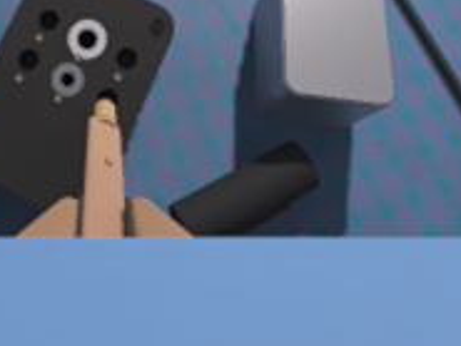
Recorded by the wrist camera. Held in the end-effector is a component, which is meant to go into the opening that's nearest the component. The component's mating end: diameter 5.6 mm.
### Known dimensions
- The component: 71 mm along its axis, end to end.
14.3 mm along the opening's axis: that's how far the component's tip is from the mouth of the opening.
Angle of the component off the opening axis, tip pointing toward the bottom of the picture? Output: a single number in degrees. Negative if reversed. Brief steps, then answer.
Tip at (104, 110)
50 mm back along its center line: (104, 200)
If it were straight, that would be at (103, 100)
The difference has a component of 99.7 px toward the bottom of the picture
At about 5.62 px/mm, that's 99.7 / 5.62 = 17.7 mm
Its rear end leans asin(17.7 / 50) = 21° that way, so its tip points toward the top of the picture
Answer: -21
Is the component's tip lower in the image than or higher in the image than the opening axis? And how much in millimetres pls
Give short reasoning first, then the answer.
Tip at (104, 110), opening at (107, 99)
Gap along the axis ≈ 14.3 mm
Pushed straight in, it lands at (104, 111)
Its miss has a component of 12.5 px toward the bottom of the picture
Scale that way ≈ 3.64 px/mm
Offset = 12.5 / 3.64 = 3.4 mm
Answer: 3.4 mm lower
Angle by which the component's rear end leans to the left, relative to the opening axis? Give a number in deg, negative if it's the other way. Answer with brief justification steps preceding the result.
Tip at (104, 110)
50 mm back along its center line: (104, 200)
If it were straight, that would be at (103, 100)
The difference has a component of 1.1 px to the right
At about 5.26 px/mm, that's 1.1 / 5.26 = 0.2 mm
Its rear end leans asin(0.2 / 50) = 0° that way
Answer: 0
